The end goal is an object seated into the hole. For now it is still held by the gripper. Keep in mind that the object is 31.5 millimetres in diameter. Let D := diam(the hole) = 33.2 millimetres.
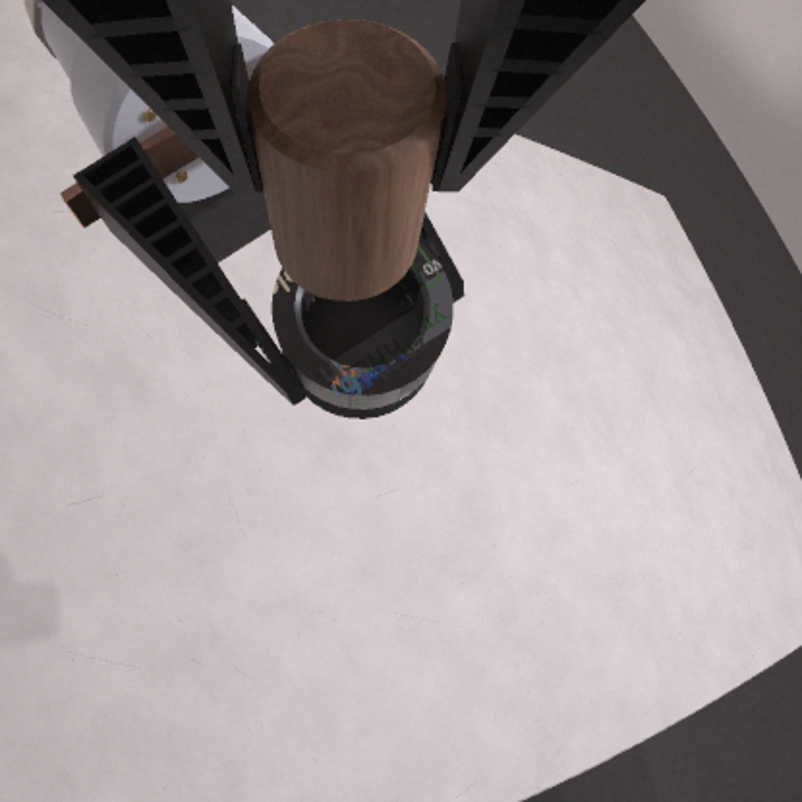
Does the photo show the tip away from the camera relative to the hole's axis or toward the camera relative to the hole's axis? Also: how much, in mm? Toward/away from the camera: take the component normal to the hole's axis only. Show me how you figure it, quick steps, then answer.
Tip at [346, 238], hole at [362, 305]
Gap along the axis ≈ 37.3 mm
Pushed straight in, it lands at [346, 290]
Its miss has a component of 14.0 px away from the camera
Scale that way ≈ 3.58 px/mm
Offset = 14.0 / 3.58 = 3.9 mm
Answer: Away, 3.9 mm
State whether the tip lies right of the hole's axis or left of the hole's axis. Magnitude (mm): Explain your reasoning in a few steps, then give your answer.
Tip at [346, 238], hole at [362, 305]
Gap along the axis ≈ 37.3 mm
Pushed straight in, it lands at [346, 290]
Its miss has a component of 17.2 px left
Scale that way ≈ 3.76 px/mm
Offset = 17.2 / 3.76 = 4.6 mm
Answer: Left, 4.6 mm
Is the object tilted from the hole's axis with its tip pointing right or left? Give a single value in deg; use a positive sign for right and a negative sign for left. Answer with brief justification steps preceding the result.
Tip at [346, 238]
50 mm back along its center line: [347, 97]
If it were straight, that would be at [345, 120]
The difference has a component of 0.4 px right
At about 6.31 px/mm, that's 0.4 / 6.31 = 0.1 mm
Its back end leans asin(0.1 / 50) = 0° that way
Answer: 0
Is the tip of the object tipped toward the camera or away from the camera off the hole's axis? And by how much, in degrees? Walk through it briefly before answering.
If it were straight, the object would be seen about 22° from end-on
It's seen about 27° from end-on
Its back end leans 27 - 22 = 5° away from the camera, so its tip points toward the camera
Answer: Toward, 5°
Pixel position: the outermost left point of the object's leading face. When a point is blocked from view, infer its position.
[283, 236]
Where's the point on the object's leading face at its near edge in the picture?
[343, 295]
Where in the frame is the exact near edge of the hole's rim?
[360, 366]
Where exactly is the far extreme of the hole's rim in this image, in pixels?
[364, 247]
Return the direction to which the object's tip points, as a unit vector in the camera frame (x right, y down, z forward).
[-0.01, 0.30, 0.95]
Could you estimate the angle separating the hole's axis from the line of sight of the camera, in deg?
17°
